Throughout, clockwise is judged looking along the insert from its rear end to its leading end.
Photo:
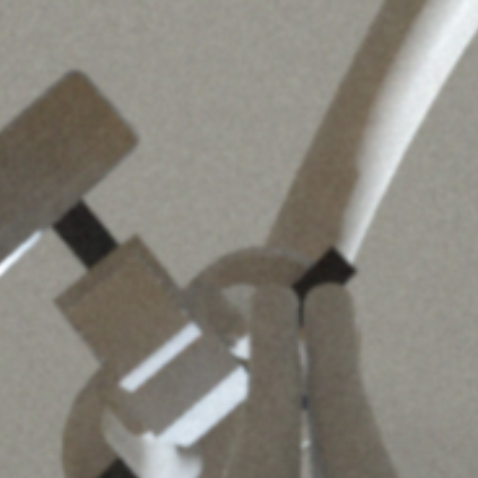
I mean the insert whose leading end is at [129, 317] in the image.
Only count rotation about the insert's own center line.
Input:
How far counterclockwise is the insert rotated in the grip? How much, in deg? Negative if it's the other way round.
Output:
4
